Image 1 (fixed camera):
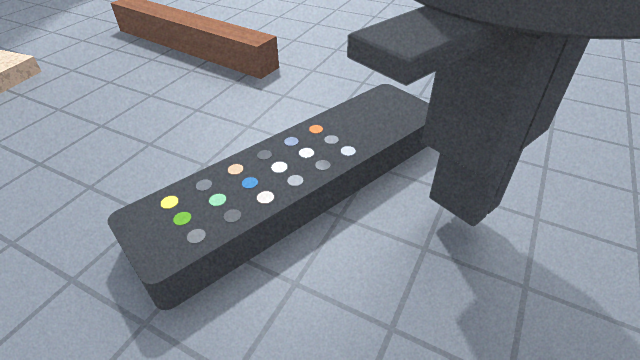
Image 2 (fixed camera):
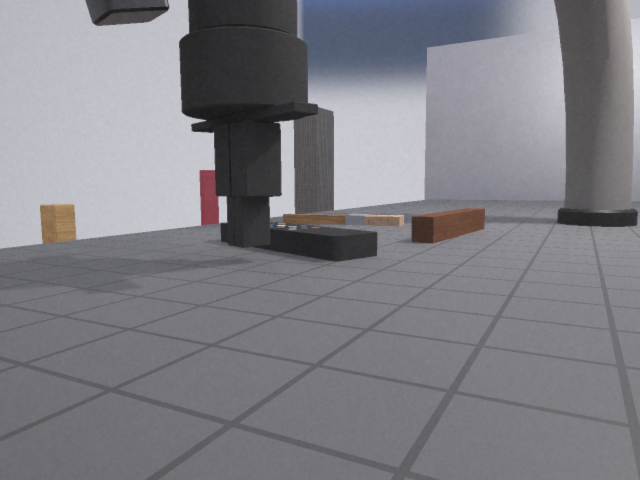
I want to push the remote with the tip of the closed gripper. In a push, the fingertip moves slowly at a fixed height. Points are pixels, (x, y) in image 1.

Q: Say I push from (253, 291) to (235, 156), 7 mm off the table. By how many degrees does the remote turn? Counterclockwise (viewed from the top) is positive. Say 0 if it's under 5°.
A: -41
